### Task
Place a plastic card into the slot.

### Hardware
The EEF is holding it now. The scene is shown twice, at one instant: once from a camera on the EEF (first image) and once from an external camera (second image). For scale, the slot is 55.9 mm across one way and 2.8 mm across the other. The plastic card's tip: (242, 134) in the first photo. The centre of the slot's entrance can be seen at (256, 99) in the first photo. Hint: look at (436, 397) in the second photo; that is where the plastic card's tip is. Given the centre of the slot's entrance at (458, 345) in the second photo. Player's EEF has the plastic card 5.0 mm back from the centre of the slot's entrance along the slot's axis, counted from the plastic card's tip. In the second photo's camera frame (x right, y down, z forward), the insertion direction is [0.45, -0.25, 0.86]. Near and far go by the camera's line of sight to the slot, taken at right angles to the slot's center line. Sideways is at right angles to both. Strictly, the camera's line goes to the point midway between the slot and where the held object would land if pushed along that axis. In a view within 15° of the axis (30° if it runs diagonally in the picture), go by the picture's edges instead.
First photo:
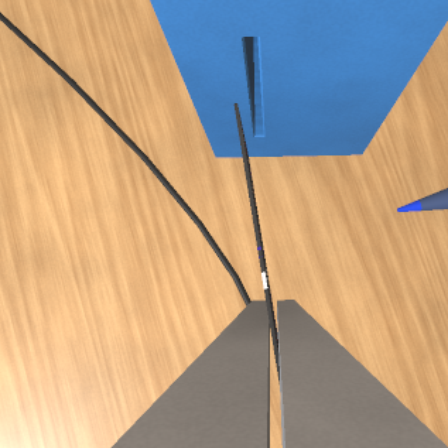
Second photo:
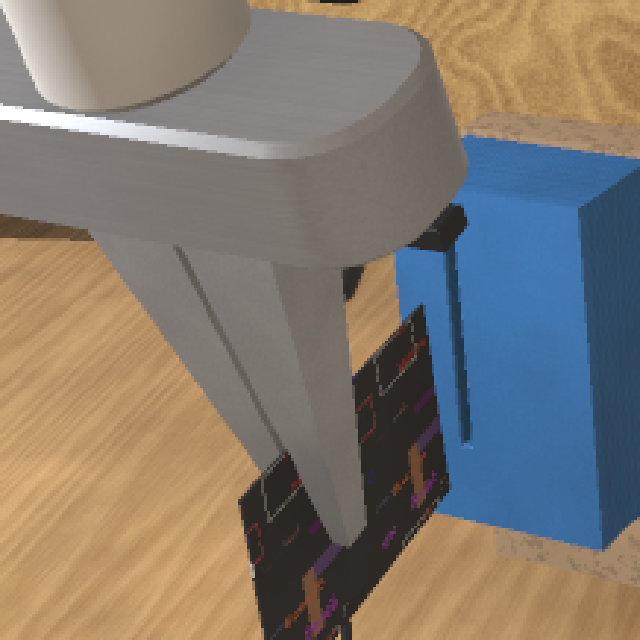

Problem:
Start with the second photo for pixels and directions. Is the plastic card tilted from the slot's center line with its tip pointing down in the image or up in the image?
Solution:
Up
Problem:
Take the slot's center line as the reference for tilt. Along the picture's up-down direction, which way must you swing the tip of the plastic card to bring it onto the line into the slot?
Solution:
Downward
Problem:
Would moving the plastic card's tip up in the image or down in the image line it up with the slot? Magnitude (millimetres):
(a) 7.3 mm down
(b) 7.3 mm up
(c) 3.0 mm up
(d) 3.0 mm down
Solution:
b
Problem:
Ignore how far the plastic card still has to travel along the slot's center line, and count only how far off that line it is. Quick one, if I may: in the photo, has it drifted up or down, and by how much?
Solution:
Down, 7.3 mm
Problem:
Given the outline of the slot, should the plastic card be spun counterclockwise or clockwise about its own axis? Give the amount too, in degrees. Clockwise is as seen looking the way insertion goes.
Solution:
0°
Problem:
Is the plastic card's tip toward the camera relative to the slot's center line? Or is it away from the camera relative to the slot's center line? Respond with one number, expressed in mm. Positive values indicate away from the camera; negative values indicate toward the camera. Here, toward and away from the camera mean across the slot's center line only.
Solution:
11.6
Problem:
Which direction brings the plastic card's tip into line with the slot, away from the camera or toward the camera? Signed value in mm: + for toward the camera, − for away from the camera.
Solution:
11.6
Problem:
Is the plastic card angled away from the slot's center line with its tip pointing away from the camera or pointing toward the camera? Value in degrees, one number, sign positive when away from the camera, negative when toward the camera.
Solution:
3
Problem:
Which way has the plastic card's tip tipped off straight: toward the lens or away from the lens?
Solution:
Away from the lens, by 3°.
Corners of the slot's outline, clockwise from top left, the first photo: (244, 38), (257, 38), (263, 136), (255, 136)
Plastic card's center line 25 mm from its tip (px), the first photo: (256, 217)
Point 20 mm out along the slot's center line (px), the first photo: (257, 171)
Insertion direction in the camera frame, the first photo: [-0.02, -0.99, 0.13]
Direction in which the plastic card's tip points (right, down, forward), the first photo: [-0.16, -0.99, 0.04]
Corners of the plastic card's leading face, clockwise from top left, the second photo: (421, 308), (424, 308), (450, 484), (447, 483)
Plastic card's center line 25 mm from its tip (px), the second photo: (390, 452)
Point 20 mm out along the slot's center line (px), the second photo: (411, 379)
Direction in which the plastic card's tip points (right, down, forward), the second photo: [0.32, -0.34, 0.88]
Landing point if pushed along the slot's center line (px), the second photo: (447, 389)
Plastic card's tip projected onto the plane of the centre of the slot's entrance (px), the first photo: (242, 118)
